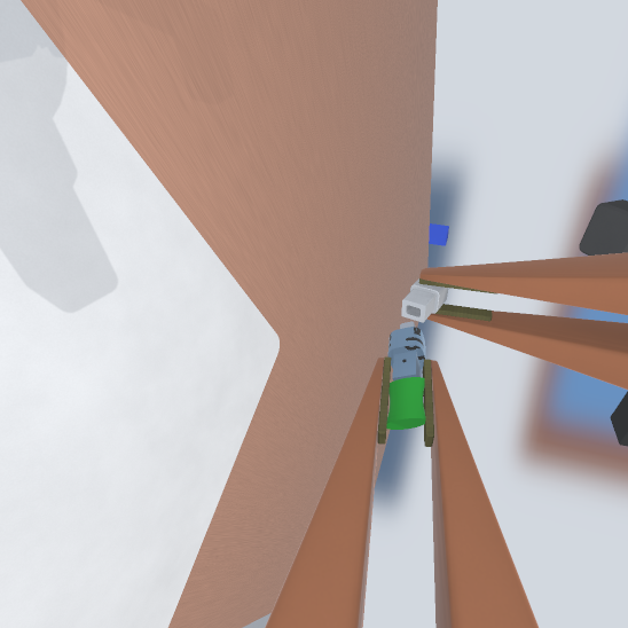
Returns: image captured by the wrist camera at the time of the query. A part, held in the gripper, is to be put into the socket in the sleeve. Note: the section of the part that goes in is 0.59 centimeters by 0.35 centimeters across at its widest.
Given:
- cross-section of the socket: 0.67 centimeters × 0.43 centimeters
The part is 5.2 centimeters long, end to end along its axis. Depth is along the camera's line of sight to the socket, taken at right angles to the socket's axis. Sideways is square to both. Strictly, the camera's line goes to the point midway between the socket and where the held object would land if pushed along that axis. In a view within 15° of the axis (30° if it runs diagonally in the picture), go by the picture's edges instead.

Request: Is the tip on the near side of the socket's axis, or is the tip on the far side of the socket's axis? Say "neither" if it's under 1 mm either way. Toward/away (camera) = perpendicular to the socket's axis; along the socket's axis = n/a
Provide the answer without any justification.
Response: far side

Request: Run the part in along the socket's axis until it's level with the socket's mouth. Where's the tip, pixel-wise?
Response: [413, 318]

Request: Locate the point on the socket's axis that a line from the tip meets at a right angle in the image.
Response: [407, 317]

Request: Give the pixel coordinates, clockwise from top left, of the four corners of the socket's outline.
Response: [406, 304], [421, 308], [420, 317], [405, 313]

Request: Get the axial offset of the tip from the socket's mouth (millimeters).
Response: 6.0 mm

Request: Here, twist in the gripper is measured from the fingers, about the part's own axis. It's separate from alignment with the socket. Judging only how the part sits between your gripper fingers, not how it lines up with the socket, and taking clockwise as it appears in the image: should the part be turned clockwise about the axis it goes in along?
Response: Yes

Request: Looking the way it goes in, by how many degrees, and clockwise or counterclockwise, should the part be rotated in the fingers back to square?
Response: It should be rotated 18° clockwise back to square.

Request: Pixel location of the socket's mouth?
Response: [413, 311]

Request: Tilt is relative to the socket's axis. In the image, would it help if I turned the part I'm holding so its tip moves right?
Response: Yes

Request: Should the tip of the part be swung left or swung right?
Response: It should be swung right.

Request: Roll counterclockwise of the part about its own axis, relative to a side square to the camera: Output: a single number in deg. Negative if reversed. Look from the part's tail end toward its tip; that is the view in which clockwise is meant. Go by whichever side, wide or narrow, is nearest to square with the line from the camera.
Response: 15

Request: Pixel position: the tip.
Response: [407, 325]

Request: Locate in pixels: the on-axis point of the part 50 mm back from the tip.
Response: [405, 418]

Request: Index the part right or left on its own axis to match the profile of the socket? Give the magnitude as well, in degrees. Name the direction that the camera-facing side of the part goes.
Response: right, 18°

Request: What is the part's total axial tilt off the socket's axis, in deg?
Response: 25°
